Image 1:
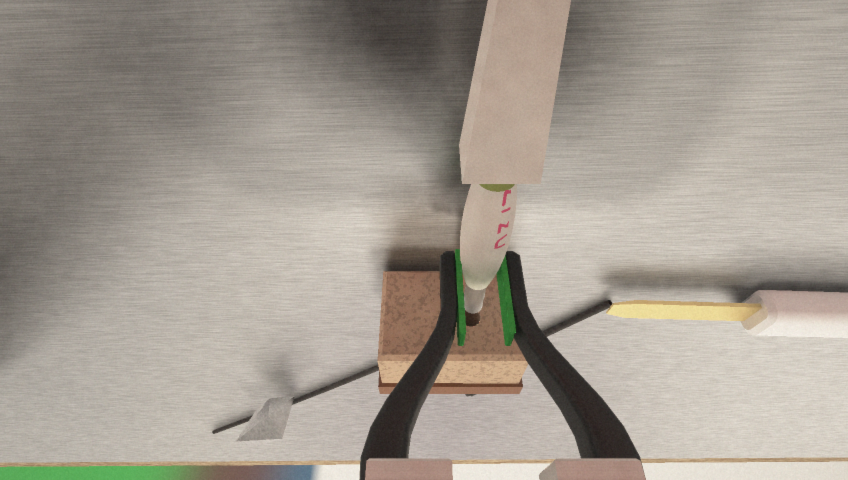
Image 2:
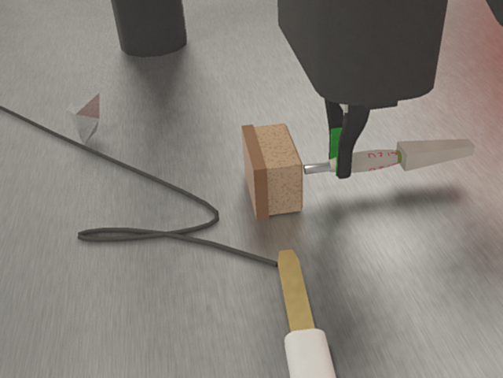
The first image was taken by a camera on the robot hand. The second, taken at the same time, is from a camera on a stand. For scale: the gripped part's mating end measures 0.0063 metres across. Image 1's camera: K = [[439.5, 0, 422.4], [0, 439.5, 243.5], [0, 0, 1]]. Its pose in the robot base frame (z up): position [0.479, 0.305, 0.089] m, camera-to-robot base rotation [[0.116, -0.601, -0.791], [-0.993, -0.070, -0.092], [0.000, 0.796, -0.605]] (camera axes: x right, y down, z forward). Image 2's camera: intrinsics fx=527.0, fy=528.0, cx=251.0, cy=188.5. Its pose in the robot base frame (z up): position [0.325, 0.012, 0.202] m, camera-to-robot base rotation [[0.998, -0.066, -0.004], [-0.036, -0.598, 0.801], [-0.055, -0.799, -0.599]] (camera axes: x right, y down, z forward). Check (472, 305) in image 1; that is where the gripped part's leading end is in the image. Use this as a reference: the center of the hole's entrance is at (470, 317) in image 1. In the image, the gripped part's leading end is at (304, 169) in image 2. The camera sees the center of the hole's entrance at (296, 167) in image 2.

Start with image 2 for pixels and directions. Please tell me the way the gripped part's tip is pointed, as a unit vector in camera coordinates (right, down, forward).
[-0.99, 0.14, -0.09]
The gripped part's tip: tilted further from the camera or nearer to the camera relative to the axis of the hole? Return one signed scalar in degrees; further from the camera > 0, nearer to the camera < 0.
0.0
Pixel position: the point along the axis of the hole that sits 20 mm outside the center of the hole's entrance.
(329, 163)
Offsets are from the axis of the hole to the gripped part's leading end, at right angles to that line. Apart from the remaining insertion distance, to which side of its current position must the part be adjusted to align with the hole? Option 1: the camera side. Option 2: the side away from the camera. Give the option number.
1
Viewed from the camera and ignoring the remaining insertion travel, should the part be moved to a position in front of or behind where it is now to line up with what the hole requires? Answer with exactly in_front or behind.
in_front
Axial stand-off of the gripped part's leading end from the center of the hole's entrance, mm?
4.7 mm
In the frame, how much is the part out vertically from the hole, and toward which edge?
1.7 mm, toward the bottom edge
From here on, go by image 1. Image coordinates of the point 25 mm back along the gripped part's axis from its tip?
(480, 260)
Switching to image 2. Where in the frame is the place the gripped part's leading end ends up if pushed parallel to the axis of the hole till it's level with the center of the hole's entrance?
(297, 170)
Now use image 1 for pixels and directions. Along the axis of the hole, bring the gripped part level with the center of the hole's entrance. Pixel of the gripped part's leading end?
(471, 312)
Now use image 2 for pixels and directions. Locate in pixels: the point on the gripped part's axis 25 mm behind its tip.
(344, 164)
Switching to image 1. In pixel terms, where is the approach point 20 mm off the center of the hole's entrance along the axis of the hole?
(476, 284)
